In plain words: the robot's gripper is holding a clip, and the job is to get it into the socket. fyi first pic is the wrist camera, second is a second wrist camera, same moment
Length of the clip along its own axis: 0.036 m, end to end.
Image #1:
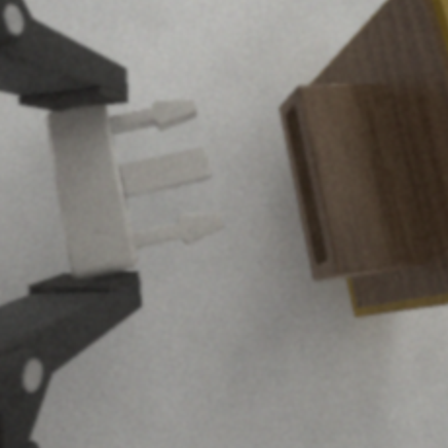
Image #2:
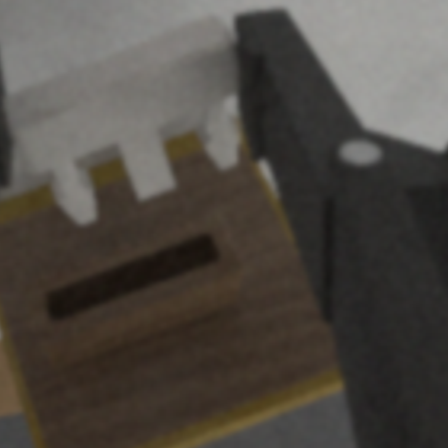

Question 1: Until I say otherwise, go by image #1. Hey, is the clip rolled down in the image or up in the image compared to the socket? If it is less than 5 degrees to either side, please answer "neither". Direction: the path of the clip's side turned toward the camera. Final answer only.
neither
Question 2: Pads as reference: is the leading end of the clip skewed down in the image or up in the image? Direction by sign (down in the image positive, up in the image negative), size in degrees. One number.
-8
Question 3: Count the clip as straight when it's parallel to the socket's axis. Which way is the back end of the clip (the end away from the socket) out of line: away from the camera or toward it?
Away from the camera
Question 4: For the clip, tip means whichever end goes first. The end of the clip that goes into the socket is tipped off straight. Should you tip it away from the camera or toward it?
away
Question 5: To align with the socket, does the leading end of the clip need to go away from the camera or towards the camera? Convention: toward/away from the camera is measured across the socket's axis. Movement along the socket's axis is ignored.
towards
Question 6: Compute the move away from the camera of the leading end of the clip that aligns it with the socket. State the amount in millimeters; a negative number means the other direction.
-11.9
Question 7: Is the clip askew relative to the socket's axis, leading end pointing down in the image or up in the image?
up
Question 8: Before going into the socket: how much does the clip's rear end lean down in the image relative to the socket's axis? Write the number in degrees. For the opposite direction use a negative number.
8
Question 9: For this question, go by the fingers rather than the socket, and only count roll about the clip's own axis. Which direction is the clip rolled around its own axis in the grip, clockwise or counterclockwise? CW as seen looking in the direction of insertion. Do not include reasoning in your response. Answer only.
counterclockwise
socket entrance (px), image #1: (305, 182)
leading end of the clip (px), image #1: (208, 163)
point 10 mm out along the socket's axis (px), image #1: (266, 185)
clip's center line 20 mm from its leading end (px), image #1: (128, 180)
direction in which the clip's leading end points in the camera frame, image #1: [0.97, -0.21, 0.13]
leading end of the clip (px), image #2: (153, 184)
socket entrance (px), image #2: (131, 276)
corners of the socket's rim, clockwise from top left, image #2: (40, 294), (209, 230), (223, 259), (51, 324)
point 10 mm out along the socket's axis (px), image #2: (129, 261)
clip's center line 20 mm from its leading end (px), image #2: (132, 125)
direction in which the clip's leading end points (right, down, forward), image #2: [0.27, 0.62, 0.74]
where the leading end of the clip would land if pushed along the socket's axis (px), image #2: (155, 220)
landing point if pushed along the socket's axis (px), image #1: (282, 158)
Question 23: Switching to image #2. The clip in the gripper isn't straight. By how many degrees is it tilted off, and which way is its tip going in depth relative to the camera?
11°, tip toward the camera
